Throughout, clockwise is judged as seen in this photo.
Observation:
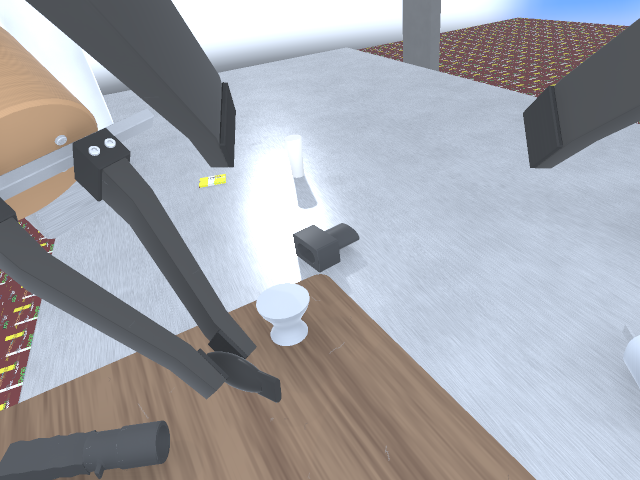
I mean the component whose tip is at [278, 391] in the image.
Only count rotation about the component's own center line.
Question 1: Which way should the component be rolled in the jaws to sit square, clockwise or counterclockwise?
counterclockwise
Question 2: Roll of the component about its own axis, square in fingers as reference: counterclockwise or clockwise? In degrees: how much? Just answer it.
18.7 deg clockwise
